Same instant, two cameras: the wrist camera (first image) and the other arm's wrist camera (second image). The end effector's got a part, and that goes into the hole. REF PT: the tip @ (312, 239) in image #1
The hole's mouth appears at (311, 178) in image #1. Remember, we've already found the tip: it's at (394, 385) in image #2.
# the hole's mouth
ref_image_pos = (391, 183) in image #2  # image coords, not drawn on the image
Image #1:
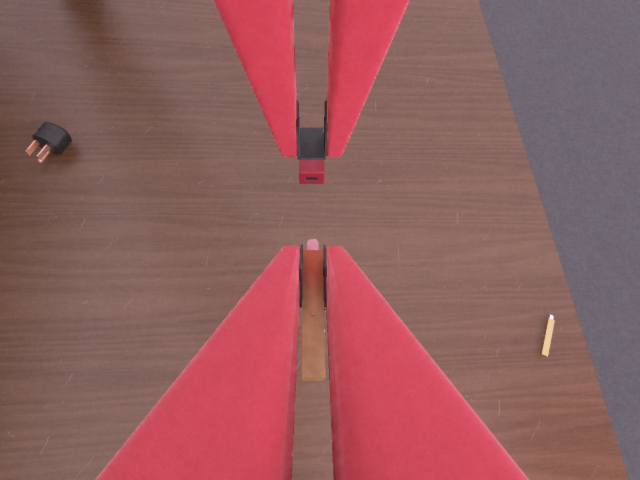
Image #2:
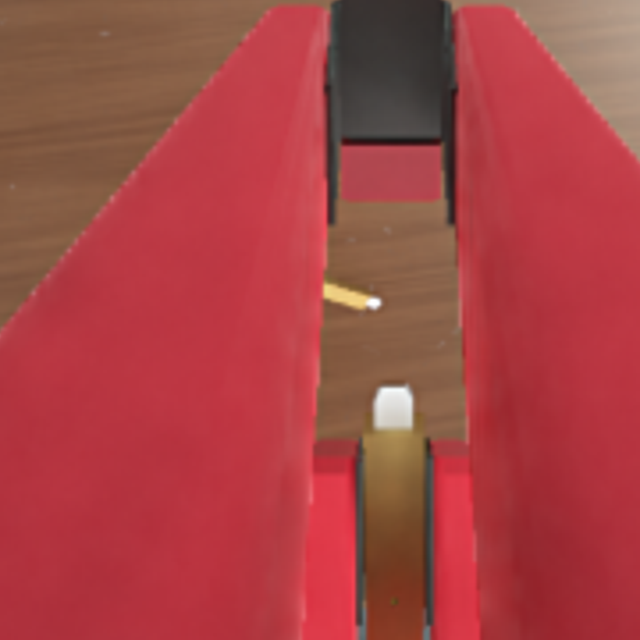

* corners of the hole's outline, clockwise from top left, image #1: (305, 177), (317, 177), (317, 180), (305, 180)
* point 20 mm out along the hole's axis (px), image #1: (311, 224)
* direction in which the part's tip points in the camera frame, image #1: [-0.02, -0.84, 0.54]
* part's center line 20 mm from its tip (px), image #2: (394, 536)
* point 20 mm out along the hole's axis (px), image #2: (391, 356)
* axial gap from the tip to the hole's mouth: 24.9 mm
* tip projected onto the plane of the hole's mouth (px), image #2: (394, 173)
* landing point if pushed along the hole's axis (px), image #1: (312, 181)

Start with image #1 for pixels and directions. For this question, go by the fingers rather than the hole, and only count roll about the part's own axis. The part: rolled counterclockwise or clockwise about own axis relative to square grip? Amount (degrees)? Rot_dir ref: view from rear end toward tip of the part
Hard to tell from this view: probably between 13 deg clockwise and 20 deg counterclockwise. A closer look or another angle would help.

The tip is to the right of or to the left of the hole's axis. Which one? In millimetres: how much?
0.3 mm right

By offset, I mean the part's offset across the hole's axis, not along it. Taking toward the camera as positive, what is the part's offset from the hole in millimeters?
-1.7 mm

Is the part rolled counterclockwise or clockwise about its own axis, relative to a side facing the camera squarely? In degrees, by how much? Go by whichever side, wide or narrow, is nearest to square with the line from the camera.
Unclear from this view: probably between 11 deg clockwise and 22 deg counterclockwise. A closer look or another angle would help.

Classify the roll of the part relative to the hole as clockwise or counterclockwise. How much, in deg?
Unclear from this view: somewhere between 11 deg clockwise and 22 deg counterclockwise. A closer look or another angle would help.

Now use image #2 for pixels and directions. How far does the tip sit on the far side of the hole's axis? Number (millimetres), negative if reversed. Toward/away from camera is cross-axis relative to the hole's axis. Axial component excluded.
+1.7
